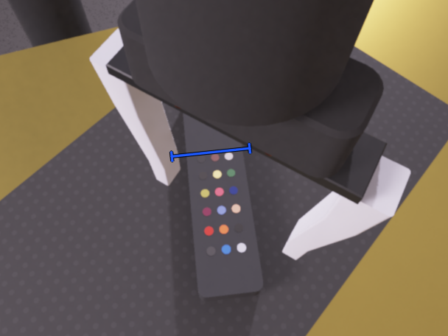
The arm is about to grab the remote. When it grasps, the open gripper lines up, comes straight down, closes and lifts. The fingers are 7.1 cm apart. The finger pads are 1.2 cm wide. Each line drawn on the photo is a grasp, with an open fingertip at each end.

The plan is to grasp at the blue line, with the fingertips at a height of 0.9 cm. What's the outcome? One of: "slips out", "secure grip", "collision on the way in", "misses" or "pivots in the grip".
secure grip
